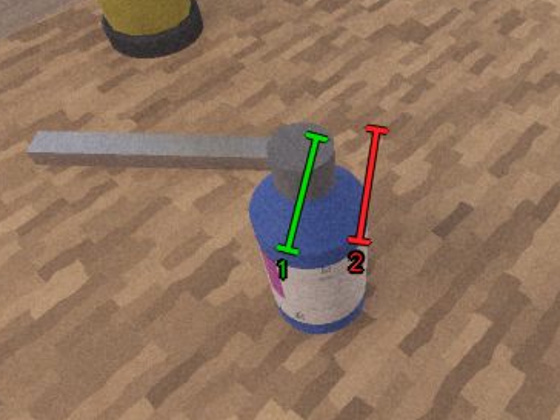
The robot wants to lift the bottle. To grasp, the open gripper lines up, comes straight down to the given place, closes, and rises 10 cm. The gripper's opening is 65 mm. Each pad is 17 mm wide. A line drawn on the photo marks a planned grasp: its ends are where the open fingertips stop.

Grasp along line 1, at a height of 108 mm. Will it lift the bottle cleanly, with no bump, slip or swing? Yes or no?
Yes
